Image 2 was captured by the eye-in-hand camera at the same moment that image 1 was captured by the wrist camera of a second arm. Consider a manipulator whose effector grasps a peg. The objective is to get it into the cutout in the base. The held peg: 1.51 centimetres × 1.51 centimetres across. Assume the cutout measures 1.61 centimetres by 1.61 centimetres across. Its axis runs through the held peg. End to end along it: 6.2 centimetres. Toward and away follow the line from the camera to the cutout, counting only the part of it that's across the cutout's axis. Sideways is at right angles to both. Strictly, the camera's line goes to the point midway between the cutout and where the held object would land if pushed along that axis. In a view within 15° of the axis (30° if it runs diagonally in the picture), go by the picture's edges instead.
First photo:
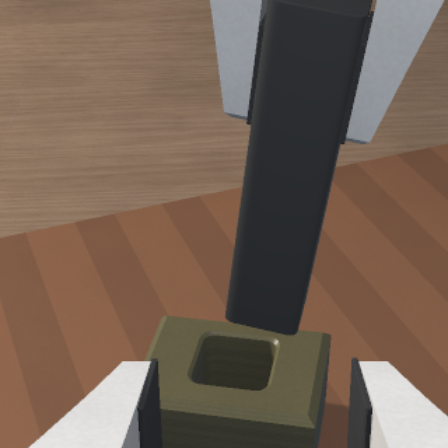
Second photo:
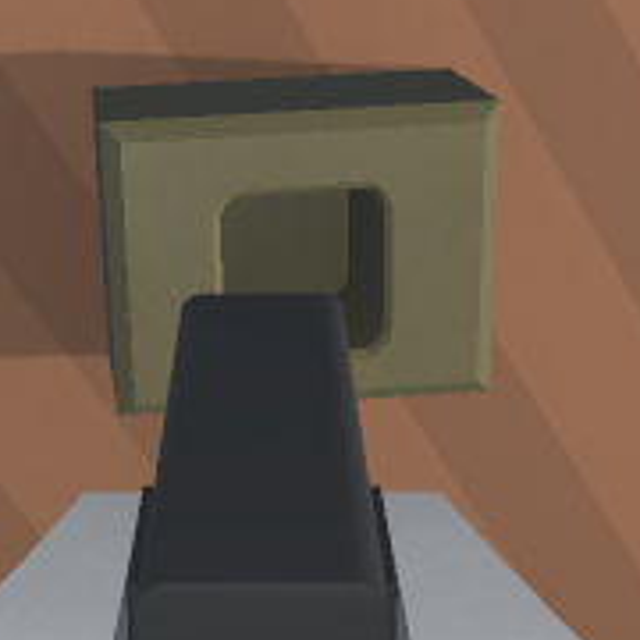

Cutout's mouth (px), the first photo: (234, 359)
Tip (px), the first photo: (266, 306)
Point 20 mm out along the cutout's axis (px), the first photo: (232, 281)
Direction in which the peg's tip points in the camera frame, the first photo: [-0.11, 0.70, 0.71]
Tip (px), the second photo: (261, 371)
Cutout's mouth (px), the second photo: (304, 276)
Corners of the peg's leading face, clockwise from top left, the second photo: (179, 294), (343, 293), (340, 446), (183, 447)
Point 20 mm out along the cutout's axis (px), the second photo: (339, 335)
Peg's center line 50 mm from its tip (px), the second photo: (261, 609)
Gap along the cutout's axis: 10.0 mm
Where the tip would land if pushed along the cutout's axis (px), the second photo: (248, 340)
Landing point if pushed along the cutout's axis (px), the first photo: (265, 343)
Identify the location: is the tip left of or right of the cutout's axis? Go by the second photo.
Left
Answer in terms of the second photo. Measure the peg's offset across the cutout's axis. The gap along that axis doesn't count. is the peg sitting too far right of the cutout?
no
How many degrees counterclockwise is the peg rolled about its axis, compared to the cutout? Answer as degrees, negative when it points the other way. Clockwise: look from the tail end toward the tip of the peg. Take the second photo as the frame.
-1
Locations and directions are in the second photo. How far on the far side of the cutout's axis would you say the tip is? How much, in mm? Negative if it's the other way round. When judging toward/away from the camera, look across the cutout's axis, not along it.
3.3
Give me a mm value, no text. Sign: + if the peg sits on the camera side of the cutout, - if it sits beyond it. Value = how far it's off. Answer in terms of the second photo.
-3.3
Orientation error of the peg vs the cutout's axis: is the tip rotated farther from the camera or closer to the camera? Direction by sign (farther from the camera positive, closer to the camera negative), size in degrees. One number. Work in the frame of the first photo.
1
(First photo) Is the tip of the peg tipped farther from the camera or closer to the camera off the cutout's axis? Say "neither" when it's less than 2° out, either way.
neither
